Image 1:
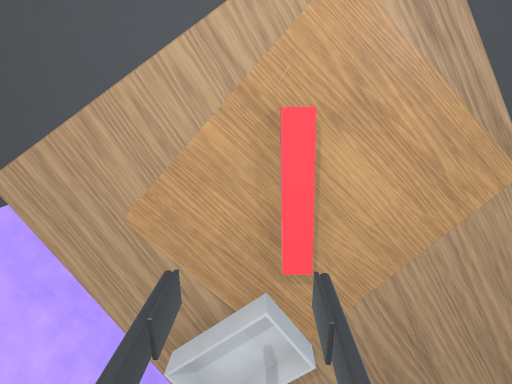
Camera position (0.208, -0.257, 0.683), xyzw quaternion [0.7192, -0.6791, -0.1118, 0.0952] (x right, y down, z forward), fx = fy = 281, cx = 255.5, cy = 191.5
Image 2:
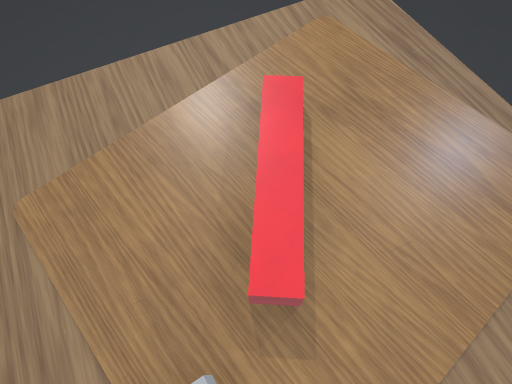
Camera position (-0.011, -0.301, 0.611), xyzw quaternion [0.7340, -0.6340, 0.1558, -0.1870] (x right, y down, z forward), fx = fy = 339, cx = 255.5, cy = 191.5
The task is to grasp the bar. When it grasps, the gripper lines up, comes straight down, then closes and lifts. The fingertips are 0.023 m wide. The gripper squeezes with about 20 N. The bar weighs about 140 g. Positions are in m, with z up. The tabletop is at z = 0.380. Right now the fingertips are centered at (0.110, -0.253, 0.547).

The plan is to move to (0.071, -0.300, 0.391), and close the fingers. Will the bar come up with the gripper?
Yes.

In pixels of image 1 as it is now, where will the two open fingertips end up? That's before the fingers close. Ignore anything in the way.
(261, 234) and (328, 235)
